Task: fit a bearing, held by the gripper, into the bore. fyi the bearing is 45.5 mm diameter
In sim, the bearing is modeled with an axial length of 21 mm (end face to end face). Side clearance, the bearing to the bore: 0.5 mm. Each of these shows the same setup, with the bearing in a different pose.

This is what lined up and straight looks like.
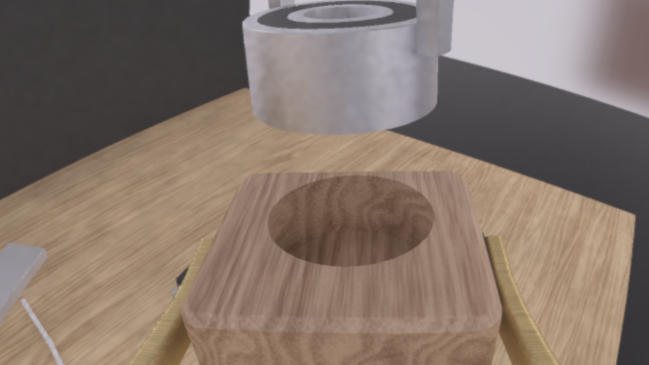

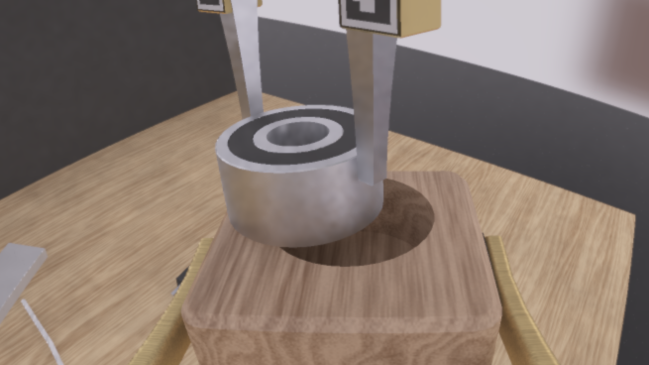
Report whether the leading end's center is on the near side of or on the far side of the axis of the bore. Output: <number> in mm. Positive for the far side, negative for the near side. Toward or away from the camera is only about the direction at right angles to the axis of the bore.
8.5

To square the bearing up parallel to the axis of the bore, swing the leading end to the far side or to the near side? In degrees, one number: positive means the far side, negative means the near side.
0
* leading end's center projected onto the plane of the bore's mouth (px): [305, 202]
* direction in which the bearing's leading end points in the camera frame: [0.04, 0.86, 0.50]

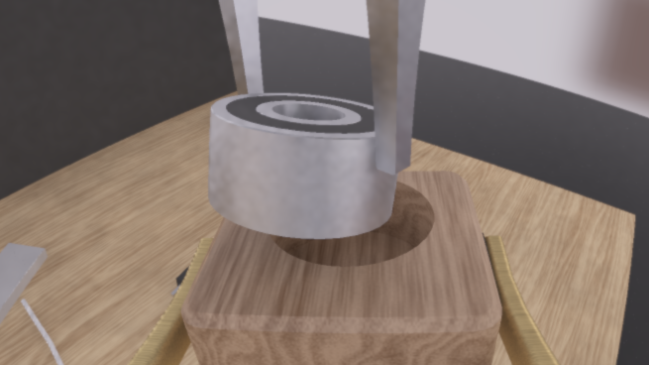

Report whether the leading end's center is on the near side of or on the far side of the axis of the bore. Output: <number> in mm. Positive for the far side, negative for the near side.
-10.3

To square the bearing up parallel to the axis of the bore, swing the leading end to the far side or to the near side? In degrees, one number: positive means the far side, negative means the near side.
8
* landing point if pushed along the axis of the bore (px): [305, 239]
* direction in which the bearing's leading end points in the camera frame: [-0.13, 0.92, 0.36]

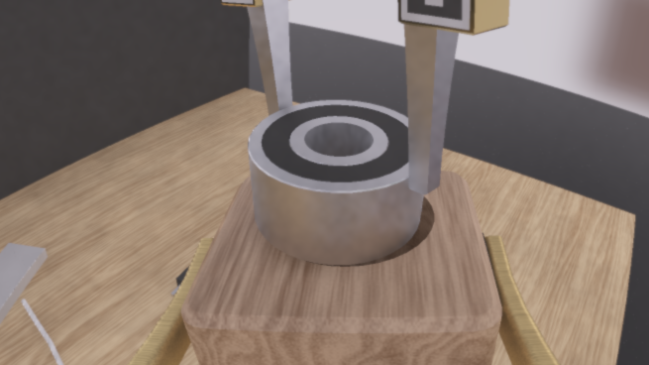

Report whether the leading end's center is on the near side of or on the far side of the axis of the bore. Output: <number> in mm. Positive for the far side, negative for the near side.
-0.6

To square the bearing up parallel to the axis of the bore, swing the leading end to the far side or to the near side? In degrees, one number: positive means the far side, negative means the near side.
-6
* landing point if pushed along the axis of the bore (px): [338, 216]
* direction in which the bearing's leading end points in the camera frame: [-0.05, 0.80, 0.59]

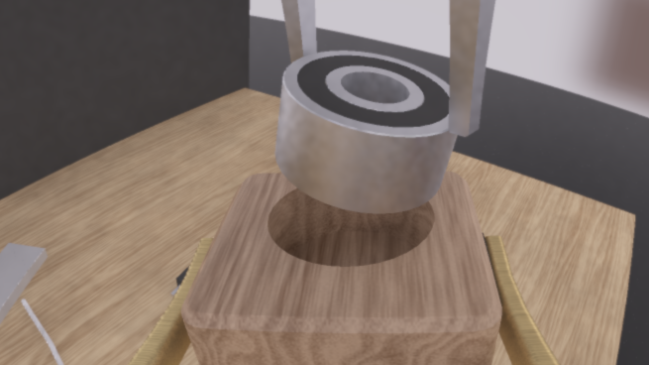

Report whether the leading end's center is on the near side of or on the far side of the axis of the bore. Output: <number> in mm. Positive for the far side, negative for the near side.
3.4

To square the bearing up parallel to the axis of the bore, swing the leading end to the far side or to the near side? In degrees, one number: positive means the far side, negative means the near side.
-8
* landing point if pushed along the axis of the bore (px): [361, 207]
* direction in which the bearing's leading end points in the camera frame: [-0.18, 0.78, 0.60]

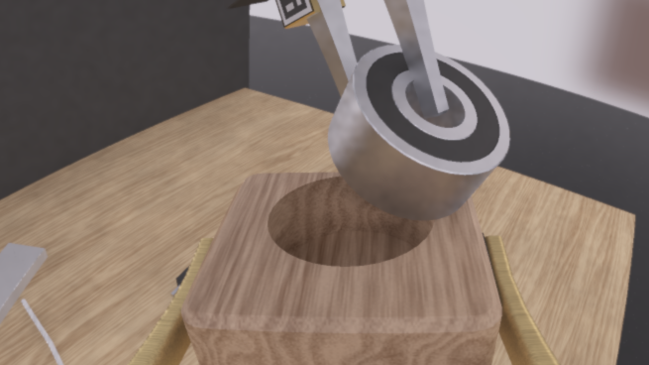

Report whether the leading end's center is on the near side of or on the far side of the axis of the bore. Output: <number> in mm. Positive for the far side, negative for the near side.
13.4

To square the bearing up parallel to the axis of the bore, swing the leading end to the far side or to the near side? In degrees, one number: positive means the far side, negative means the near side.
-24
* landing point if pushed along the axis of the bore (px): [403, 189]
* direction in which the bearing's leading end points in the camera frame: [-0.34, 0.54, 0.77]

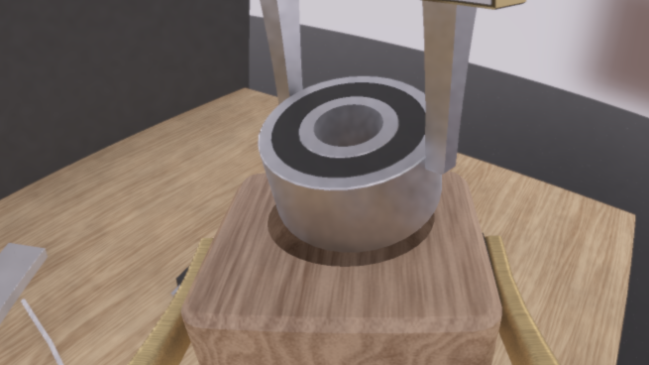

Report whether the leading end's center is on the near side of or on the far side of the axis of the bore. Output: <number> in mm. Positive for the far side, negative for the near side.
2.1

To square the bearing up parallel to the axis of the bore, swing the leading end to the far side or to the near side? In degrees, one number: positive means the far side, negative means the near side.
-14
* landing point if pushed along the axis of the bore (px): [359, 210]
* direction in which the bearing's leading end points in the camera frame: [0.11, 0.70, 0.70]

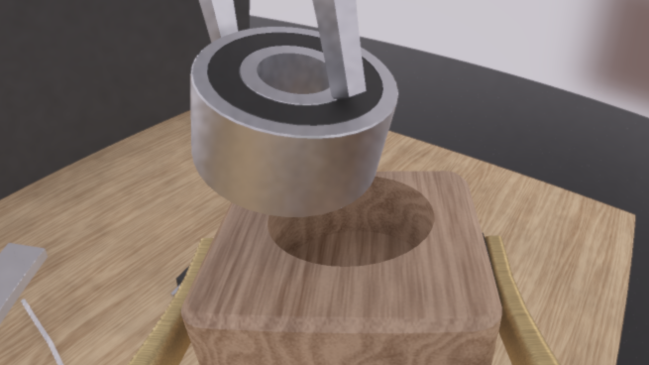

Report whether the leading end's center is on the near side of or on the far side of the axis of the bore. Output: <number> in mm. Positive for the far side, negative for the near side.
-6.0

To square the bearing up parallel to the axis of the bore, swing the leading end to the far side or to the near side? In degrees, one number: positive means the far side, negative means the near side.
-15
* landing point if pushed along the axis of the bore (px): [295, 231]
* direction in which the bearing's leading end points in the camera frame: [-0.20, 0.70, 0.68]
